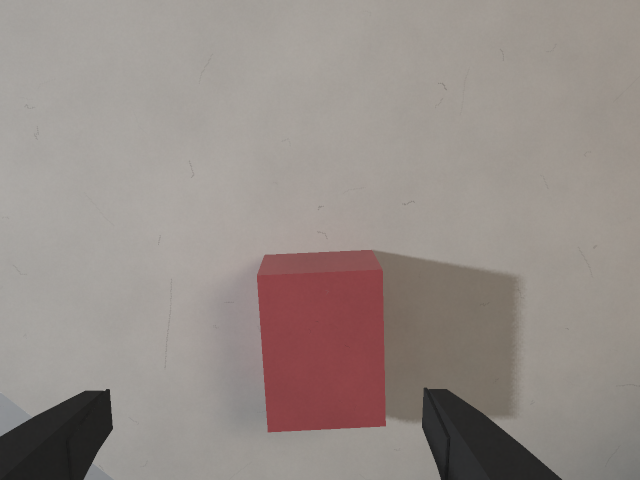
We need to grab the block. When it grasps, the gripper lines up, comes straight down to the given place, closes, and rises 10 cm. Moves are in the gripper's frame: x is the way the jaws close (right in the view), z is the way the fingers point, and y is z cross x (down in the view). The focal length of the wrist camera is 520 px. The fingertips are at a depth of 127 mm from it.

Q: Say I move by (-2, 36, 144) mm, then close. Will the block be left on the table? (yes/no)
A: yes

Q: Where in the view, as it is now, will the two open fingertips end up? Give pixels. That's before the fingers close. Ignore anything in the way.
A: (215, 331) and (358, 330)
